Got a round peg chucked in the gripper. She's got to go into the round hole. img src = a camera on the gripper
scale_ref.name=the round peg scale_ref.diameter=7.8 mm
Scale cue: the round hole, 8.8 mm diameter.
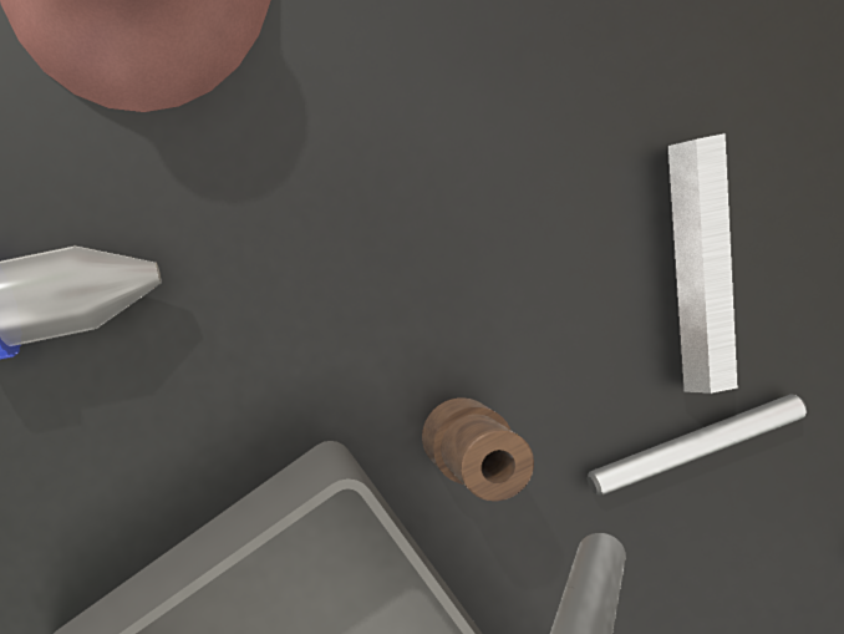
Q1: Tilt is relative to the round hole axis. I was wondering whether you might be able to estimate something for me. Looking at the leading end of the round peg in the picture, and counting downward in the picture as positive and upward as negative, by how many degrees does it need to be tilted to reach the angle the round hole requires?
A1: +2.0°

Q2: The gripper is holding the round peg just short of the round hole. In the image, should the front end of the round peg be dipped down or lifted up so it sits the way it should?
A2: down

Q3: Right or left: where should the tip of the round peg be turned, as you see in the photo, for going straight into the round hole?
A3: left

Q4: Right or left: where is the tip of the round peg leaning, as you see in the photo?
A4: right

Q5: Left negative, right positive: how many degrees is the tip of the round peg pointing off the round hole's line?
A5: 29.6°
